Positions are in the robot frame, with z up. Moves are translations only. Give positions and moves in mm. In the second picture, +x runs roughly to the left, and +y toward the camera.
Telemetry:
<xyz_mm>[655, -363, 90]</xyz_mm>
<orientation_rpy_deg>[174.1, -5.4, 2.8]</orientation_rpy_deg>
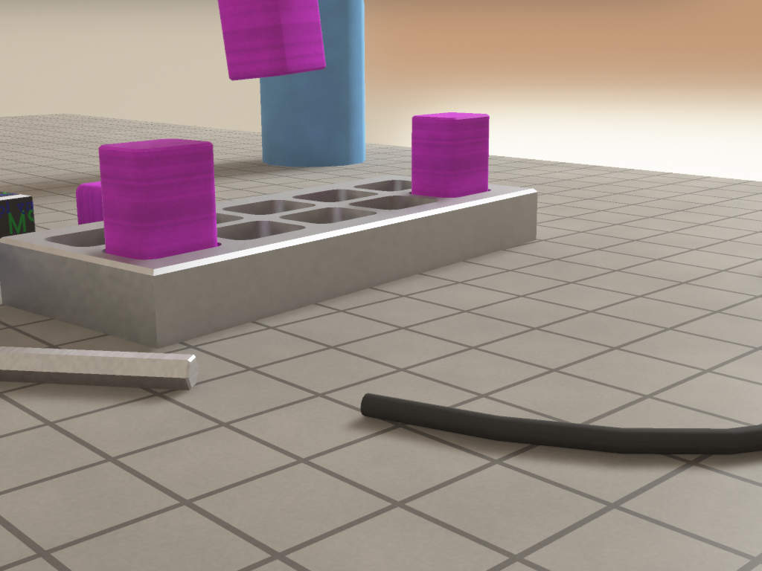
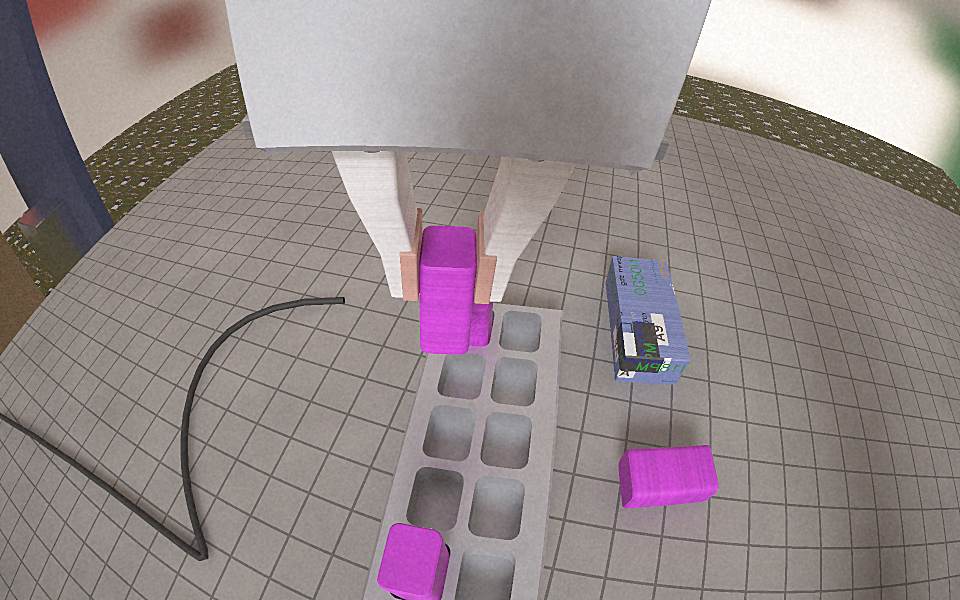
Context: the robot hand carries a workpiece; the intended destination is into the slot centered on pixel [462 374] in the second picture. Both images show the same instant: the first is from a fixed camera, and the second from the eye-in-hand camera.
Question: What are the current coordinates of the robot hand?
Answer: [655, -363, 90]

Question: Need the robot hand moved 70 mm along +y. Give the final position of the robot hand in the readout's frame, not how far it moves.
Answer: [655, -293, 90]
